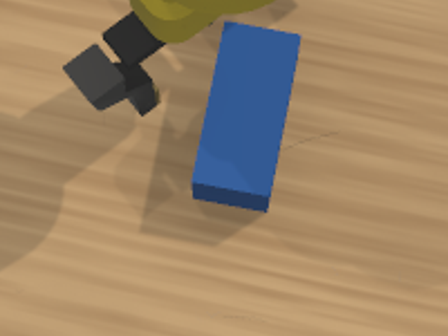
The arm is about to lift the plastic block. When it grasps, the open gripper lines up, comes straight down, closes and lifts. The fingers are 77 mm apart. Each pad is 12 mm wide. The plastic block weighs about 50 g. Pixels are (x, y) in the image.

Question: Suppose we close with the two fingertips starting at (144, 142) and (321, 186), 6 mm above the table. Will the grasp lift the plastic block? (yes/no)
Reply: yes
